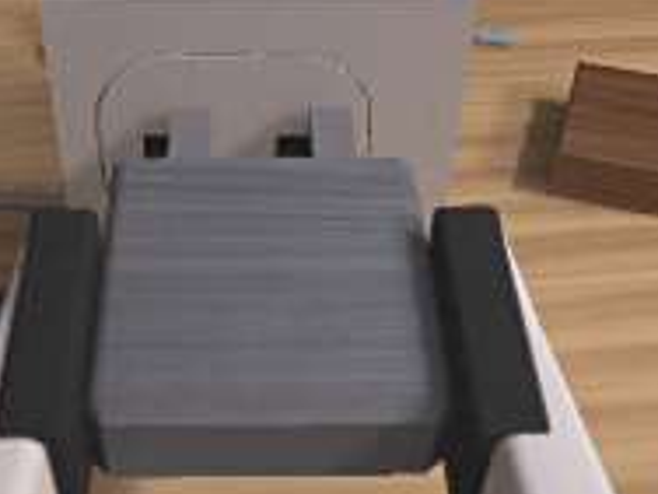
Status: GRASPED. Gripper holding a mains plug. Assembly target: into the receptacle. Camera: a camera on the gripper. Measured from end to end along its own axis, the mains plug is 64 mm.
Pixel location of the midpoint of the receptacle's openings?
[234, 149]
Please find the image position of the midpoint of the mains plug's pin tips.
[260, 115]
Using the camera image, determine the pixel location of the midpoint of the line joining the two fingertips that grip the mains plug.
[264, 258]
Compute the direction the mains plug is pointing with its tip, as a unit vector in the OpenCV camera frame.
[-0.01, -0.73, 0.68]
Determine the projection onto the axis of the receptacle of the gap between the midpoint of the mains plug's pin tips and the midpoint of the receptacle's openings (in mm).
2.3
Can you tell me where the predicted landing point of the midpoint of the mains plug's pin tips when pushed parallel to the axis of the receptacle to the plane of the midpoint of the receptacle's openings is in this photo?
[260, 107]
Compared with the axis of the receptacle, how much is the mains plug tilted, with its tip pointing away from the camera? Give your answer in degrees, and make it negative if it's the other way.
-5
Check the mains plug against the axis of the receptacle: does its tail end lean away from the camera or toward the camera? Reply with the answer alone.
Away
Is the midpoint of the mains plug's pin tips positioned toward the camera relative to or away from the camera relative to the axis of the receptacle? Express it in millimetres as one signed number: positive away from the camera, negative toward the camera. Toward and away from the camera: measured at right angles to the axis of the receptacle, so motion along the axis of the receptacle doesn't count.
-8.1
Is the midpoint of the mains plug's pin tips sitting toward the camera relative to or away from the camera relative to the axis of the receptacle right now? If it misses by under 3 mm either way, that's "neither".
Toward
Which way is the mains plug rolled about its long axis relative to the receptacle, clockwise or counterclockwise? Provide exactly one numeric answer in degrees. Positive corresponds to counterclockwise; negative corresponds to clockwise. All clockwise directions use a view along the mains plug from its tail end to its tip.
0
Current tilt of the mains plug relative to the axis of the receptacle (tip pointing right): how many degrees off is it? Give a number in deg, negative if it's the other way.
1
